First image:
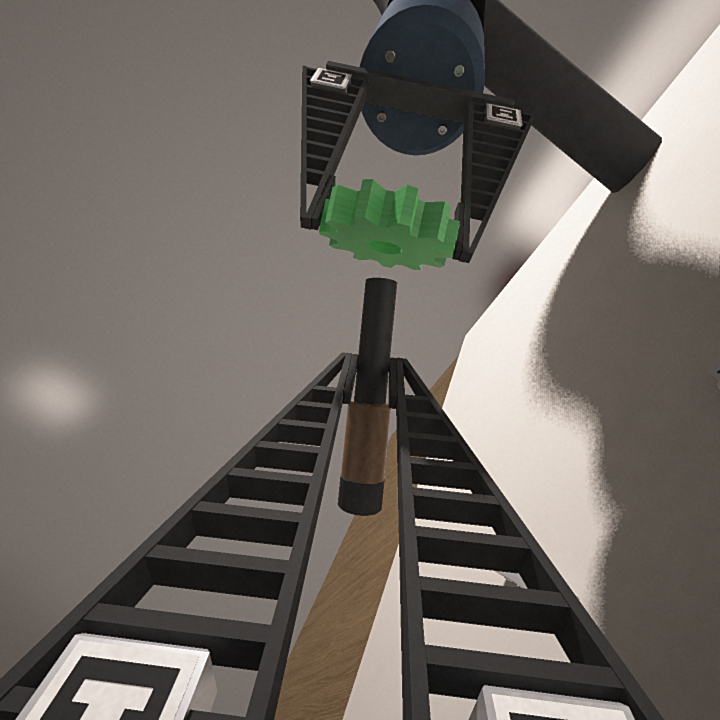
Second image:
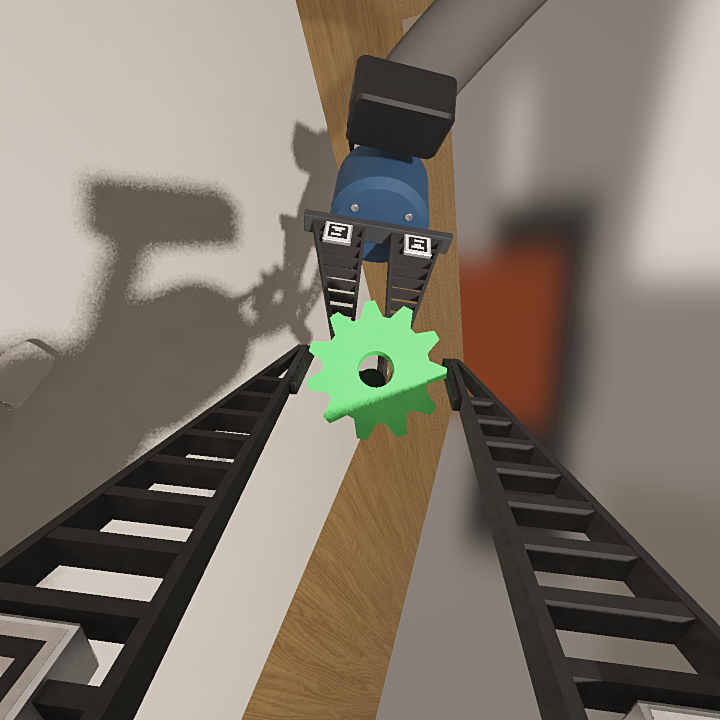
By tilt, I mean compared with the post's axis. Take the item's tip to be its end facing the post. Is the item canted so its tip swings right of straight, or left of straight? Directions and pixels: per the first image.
Left

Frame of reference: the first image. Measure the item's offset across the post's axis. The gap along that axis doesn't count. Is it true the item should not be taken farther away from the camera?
No
